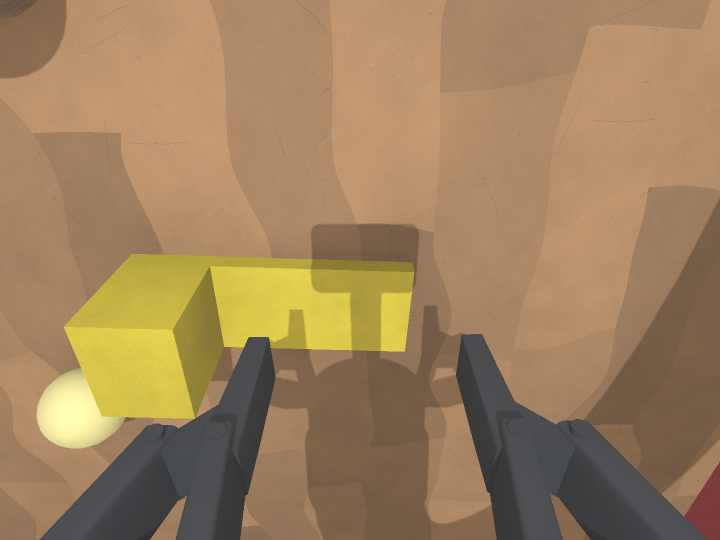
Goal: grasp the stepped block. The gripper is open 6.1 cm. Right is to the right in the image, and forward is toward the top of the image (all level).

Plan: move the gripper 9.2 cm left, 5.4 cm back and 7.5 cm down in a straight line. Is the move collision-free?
No.
